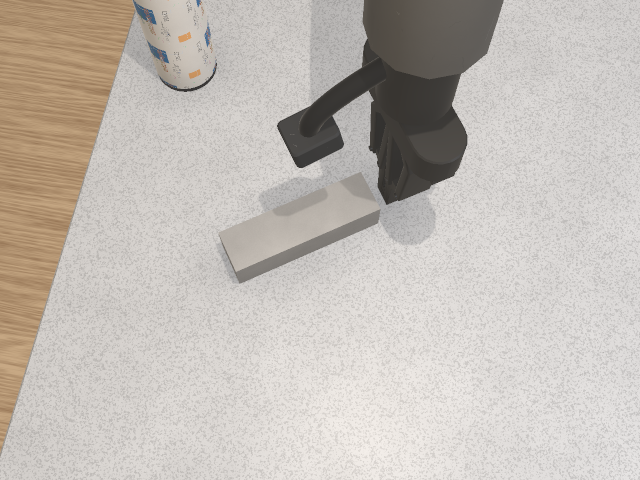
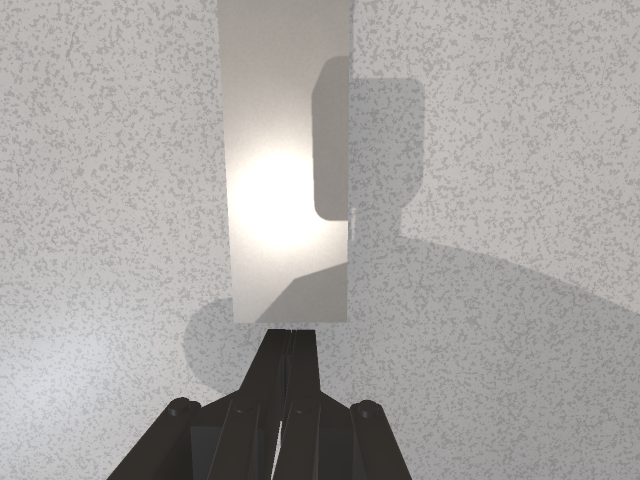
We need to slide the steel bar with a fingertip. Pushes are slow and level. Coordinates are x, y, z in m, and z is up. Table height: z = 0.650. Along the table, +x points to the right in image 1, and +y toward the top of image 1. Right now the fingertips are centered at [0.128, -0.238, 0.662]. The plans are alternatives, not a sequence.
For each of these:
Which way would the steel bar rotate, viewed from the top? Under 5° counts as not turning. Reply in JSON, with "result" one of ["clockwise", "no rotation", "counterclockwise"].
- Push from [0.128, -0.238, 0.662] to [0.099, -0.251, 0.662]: {"result": "no rotation"}
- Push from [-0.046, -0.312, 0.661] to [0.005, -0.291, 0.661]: {"result": "no rotation"}
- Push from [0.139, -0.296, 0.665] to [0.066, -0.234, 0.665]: {"result": "counterclockwise"}
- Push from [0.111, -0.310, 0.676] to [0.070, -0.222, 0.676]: {"result": "counterclockwise"}
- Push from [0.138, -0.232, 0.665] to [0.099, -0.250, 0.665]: {"result": "no rotation"}
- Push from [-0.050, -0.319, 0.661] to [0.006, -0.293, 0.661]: {"result": "no rotation"}
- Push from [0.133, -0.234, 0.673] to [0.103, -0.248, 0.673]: {"result": "no rotation"}
